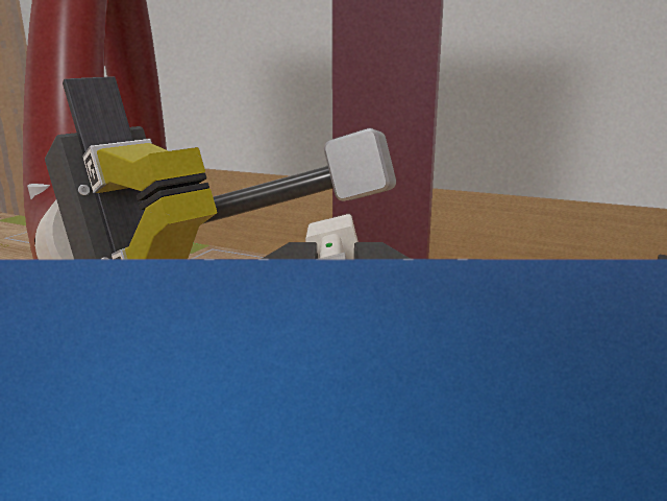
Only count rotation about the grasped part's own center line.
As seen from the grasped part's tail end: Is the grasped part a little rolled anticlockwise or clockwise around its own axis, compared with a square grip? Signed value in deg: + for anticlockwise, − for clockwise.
+14.3
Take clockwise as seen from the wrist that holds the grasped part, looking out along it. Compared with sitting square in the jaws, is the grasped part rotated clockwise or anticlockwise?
Anticlockwise
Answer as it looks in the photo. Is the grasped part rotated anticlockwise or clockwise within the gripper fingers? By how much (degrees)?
14.3° anticlockwise
